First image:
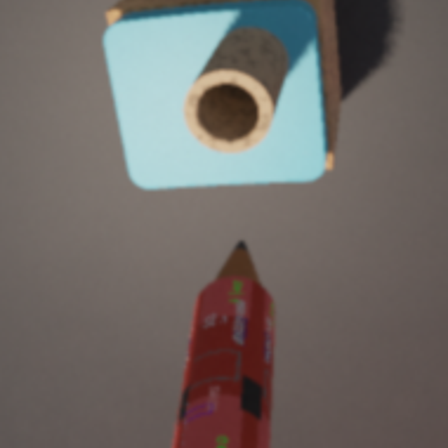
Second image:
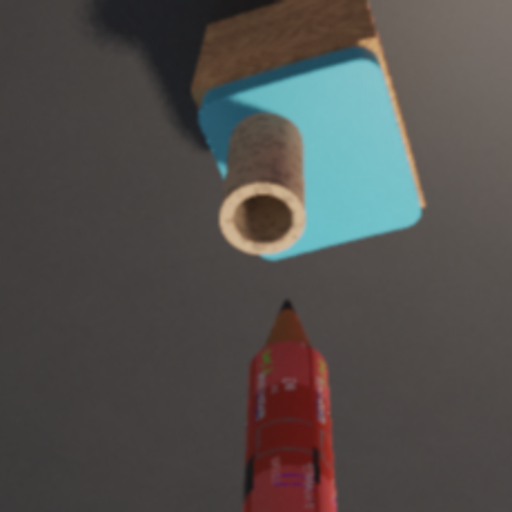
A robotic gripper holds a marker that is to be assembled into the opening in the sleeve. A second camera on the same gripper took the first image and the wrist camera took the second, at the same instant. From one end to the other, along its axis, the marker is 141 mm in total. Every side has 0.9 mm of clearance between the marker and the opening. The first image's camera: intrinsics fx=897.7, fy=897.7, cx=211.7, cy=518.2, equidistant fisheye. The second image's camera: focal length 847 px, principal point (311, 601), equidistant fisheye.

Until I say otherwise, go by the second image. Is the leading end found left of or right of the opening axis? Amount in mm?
Right, 7.5 mm
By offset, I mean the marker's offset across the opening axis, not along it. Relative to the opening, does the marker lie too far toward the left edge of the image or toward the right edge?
It lies too far toward the right edge.
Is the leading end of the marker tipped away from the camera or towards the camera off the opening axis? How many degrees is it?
Away, 5 deg
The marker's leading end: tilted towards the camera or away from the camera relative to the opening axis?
Away
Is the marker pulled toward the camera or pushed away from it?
pulled
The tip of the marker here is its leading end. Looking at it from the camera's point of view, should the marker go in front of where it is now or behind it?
behind
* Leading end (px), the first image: (241, 242)
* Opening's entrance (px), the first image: (227, 112)
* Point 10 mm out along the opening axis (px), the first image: (222, 123)
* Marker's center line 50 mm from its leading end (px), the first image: (230, 361)
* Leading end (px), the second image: (287, 302)
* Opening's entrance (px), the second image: (262, 219)
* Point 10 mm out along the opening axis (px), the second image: (262, 235)
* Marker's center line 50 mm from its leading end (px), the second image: (288, 425)
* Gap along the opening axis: 66.2 mm
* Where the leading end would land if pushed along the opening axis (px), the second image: (287, 180)
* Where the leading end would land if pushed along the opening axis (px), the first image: (270, 146)
